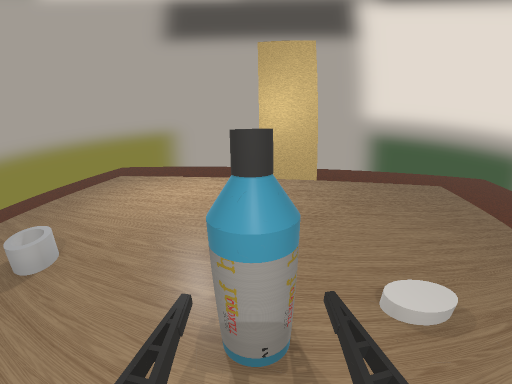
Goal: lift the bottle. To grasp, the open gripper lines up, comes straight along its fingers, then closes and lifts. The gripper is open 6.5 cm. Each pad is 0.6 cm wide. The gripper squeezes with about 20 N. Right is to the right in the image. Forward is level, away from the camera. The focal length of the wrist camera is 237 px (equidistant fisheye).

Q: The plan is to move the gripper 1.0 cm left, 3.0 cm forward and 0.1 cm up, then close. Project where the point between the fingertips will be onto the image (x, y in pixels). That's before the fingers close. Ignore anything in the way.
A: (241, 264)

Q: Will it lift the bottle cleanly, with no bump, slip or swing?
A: No

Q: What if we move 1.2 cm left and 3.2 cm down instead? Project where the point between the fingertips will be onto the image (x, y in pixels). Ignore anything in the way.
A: (237, 340)

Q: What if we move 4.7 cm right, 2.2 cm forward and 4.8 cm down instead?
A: (327, 326)
